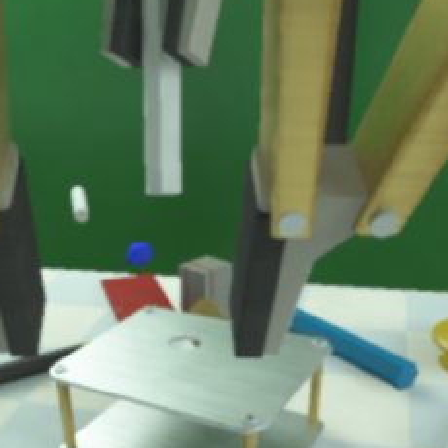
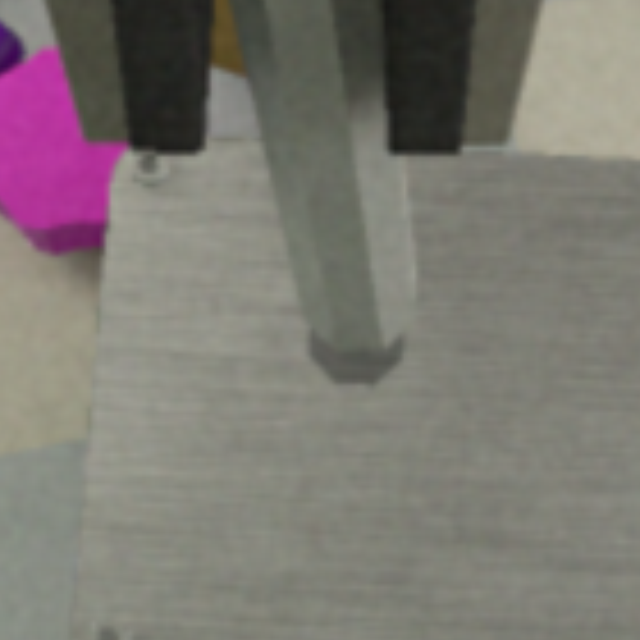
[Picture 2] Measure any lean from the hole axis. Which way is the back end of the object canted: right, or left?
It's canted left.
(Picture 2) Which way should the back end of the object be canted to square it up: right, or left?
It should be canted right.
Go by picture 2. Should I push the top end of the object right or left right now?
Right
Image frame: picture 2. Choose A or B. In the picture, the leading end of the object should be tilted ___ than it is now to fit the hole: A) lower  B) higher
B
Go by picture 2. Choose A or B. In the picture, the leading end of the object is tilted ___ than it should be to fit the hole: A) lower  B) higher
A
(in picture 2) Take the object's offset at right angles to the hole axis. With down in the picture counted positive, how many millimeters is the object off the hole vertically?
11.1 mm
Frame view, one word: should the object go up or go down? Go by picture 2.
up
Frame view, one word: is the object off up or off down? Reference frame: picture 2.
down
